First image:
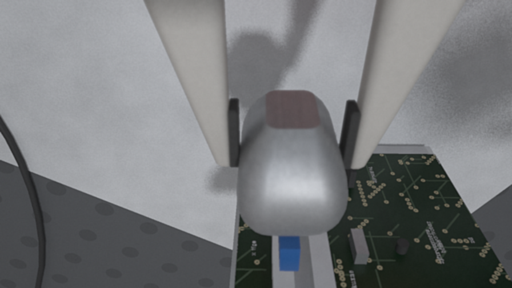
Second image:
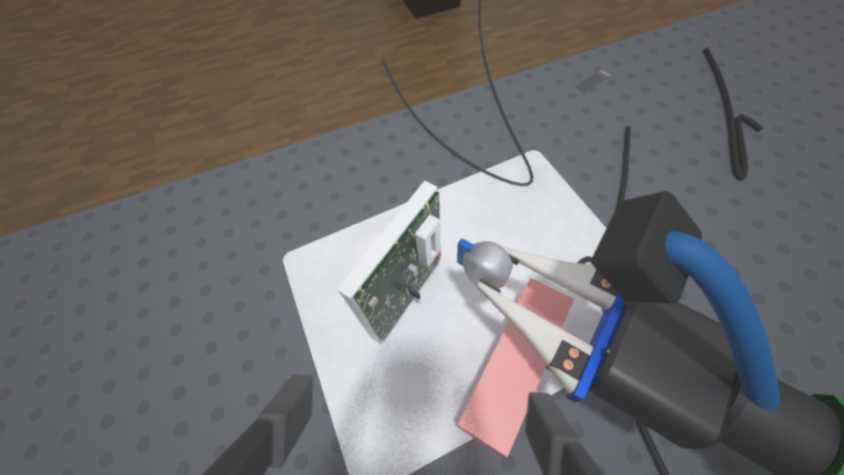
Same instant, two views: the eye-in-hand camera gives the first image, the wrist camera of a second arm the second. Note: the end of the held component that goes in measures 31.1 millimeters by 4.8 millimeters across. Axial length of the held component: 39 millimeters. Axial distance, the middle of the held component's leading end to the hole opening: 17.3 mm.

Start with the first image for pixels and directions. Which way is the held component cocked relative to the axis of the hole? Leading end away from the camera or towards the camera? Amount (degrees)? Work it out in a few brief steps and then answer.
If it were straight, the held component would be seen about 42° from end-on
It's seen about 41° from end-on
Its rear end leans 42 - 41 = 1° towards the camera, so its leading end points away from the camera
Answer: Away, 1°
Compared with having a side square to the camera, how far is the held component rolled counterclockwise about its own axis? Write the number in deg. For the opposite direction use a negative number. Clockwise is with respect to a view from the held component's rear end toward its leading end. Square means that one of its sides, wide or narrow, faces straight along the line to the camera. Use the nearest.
5
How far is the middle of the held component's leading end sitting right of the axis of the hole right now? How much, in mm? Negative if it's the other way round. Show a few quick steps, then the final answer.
Leading end at (286, 225), hole at (302, 266)
Gap along the axis ≈ 17.3 mm
Pushed straight in, it lands at (283, 263)
Its miss has a component of 19.5 px left
Scale that way ≈ 3.26 px/mm
Offset = 19.5 / 3.26 = 6.0 mm
Answer: -6.0
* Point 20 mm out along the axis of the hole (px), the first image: (308, 221)
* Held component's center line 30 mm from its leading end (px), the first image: (290, 139)
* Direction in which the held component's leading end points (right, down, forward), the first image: [0.02, 0.80, 0.60]
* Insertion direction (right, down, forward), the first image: [0.00, 0.81, 0.59]
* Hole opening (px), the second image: (433, 245)
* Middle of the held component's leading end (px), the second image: (458, 250)
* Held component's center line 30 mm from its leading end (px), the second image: (496, 270)
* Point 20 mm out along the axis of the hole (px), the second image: (457, 258)
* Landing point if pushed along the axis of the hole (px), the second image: (438, 239)
